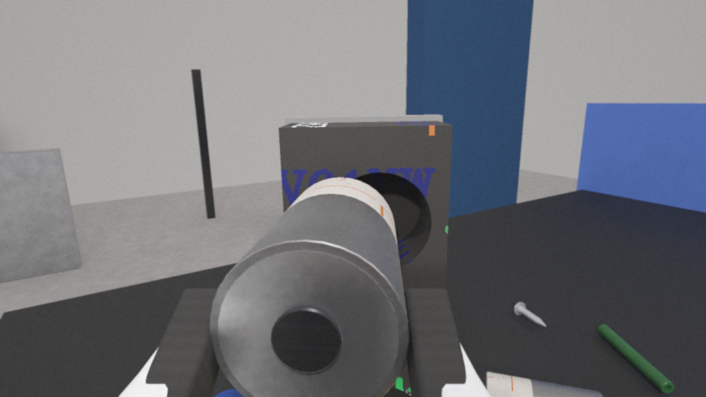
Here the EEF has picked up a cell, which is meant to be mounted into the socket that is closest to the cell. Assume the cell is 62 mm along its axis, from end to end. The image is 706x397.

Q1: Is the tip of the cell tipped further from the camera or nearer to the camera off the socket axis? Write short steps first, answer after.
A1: Tip at (341, 229)
50 mm back along its center line: (317, 305)
If it were straight, that would be at (332, 313)
The difference has a component of 7.9 px nearer to the camera
At about 4.78 px/mm, that's 7.9 / 4.78 = 1.7 mm
Its rear end leans asin(1.7 / 50) = 2° that way, so its tip points further from the camera
=> Further

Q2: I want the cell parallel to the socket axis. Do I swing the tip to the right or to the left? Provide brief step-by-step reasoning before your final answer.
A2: Tip at (341, 229)
50 mm back along its center line: (317, 305)
If it were straight, that would be at (332, 313)
The difference has a component of 14.6 px to the left
At about 5.27 px/mm, that's 14.6 / 5.27 = 2.8 mm
Its rear end leans asin(2.8 / 50) = 3° that way, so its tip points to the right
=> Left

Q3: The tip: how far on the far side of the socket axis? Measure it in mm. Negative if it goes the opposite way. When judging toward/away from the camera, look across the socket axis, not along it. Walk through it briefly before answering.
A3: Tip at (341, 229), socket at (379, 223)
Gap along the axis ≈ 7.1 mm
Pushed straight in, it lands at (342, 223)
Its miss has a component of 2.2 px nearer to the camera
Scale that way ≈ 2.93 px/mm
Offset = 2.2 / 2.93 = 0.8 mm
=> -0.8

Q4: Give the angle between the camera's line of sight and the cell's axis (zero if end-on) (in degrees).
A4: 17

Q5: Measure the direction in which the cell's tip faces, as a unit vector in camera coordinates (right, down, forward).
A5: [0.06, -0.21, 0.98]

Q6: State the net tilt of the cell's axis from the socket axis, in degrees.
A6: 4
